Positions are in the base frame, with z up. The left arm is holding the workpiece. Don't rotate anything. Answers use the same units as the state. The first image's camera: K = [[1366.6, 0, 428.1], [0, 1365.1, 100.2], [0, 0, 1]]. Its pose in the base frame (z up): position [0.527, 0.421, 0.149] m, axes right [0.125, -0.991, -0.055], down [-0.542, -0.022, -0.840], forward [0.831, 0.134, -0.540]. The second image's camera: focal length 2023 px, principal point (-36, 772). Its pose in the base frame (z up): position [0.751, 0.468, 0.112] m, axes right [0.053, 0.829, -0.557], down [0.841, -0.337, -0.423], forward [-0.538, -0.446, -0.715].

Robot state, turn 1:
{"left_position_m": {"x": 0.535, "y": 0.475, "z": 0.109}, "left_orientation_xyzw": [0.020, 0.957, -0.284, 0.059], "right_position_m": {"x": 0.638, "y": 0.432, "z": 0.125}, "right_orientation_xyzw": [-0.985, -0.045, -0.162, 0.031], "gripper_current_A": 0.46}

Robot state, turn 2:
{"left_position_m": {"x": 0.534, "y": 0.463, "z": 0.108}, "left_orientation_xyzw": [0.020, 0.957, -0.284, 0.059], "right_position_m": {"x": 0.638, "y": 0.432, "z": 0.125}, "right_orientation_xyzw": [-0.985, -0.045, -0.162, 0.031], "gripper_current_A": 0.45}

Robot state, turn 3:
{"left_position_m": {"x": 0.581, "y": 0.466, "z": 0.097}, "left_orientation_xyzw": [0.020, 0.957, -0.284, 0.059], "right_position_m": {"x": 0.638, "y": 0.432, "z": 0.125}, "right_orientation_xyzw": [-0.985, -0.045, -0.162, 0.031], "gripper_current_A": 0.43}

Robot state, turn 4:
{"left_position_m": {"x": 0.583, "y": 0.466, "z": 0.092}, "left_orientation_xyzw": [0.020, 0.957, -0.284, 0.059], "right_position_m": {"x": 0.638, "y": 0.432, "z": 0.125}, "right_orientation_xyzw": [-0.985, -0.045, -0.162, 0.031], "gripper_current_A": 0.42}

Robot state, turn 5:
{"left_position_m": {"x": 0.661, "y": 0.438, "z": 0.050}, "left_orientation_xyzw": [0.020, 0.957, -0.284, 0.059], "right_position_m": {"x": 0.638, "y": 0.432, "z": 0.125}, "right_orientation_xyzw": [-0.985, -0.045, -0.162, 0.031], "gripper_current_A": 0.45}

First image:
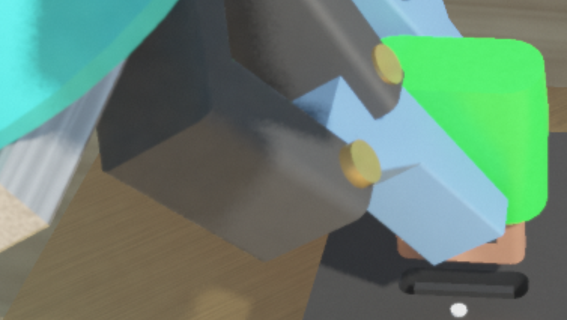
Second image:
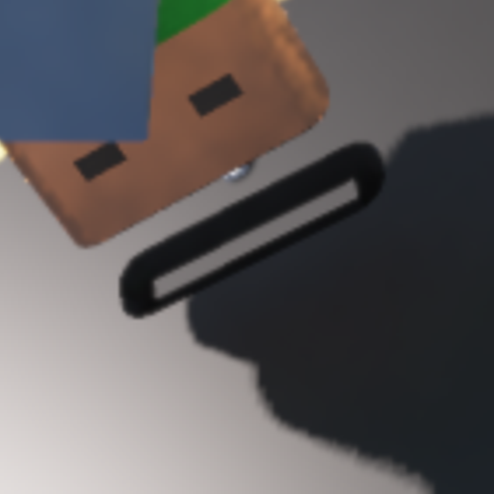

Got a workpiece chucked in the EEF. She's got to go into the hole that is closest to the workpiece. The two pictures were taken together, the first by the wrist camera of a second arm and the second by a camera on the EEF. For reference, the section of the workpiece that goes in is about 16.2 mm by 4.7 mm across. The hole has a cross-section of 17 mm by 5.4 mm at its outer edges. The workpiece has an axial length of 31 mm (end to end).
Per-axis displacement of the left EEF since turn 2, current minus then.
{"x": 0.127, "y": -0.025, "z": -0.058}

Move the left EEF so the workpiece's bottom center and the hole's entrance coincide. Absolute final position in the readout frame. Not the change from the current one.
{"x": 0.661, "y": 0.438, "z": 0.044}
